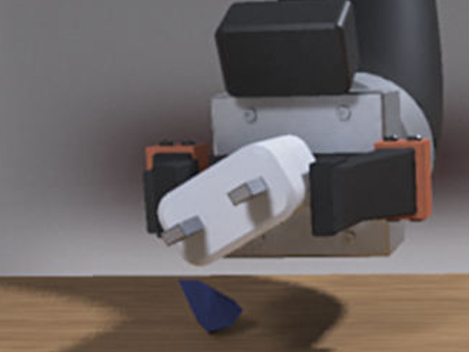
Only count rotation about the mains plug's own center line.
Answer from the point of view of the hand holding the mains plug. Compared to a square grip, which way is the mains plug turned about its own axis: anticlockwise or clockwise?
Clockwise
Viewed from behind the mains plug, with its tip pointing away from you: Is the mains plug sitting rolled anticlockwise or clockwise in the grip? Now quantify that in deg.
29° clockwise
